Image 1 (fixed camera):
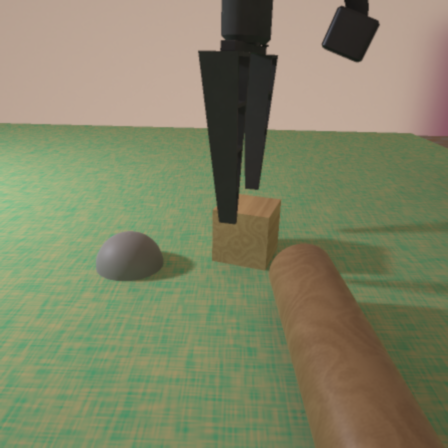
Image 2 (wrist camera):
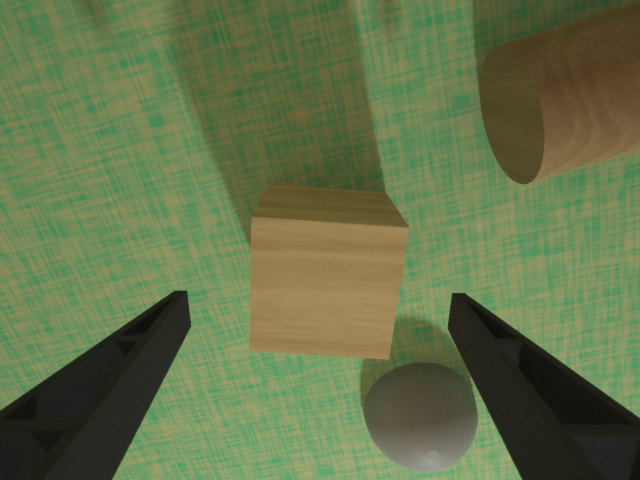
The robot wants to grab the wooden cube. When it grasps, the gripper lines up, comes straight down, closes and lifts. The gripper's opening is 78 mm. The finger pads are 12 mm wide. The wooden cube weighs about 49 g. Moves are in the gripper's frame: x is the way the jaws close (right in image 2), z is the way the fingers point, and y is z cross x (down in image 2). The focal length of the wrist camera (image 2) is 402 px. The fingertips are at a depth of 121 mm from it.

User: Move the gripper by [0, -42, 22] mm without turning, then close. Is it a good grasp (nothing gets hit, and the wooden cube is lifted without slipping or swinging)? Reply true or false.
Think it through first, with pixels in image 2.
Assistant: Open fingertips: [195, 155] and [443, 157]
Their height above the table: 21 mm
Way in: clear.
Between the pads: nothing. They close 7 mm to the side of it.
Answer: false

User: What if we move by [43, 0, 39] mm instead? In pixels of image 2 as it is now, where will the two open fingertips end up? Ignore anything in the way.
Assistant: [330, 259] and [530, 261]

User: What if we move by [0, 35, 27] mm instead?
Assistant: [219, 353] and [418, 354]

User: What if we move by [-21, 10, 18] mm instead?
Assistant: [147, 307] and [369, 309]

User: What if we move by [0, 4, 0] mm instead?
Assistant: [190, 321] and [447, 323]

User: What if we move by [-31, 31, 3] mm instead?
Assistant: [109, 386] and [343, 388]
